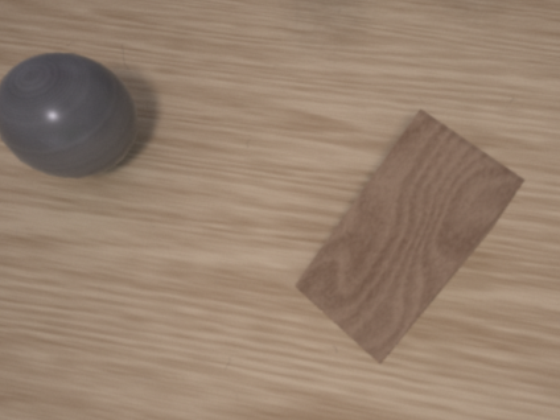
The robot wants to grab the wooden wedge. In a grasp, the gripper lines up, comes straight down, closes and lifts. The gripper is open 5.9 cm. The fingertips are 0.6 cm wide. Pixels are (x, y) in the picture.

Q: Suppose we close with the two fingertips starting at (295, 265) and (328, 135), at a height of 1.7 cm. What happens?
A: The fingers miss it, and close on air.
